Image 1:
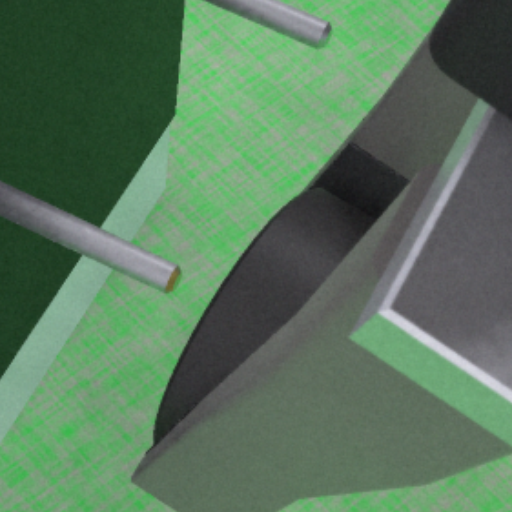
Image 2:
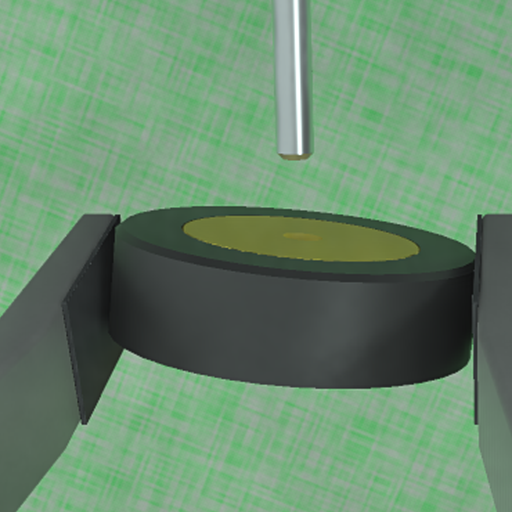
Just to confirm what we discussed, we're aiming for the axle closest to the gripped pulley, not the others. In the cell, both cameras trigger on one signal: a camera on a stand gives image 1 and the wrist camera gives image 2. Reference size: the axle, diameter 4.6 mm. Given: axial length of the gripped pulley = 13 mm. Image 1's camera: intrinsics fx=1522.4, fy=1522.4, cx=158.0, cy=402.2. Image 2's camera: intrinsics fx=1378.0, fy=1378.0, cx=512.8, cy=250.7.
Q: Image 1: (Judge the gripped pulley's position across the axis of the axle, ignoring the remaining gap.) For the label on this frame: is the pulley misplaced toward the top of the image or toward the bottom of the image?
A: Bottom
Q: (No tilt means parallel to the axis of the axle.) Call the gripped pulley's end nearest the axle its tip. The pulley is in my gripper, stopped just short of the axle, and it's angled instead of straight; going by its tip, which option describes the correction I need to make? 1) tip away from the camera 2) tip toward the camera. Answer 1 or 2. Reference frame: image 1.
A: 2
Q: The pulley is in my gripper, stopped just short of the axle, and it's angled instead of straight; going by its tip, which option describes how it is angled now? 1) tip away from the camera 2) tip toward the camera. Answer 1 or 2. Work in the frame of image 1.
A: 1
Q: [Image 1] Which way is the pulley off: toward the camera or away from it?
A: Away from the camera, 3.1 mm.
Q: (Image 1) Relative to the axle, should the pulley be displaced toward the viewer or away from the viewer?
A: Toward the viewer
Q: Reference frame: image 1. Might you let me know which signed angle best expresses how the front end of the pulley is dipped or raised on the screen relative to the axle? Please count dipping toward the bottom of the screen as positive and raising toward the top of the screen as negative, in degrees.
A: -6°
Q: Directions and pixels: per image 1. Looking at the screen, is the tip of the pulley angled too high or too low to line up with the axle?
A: Too high
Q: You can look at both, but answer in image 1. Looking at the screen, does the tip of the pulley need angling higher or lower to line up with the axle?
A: Lower
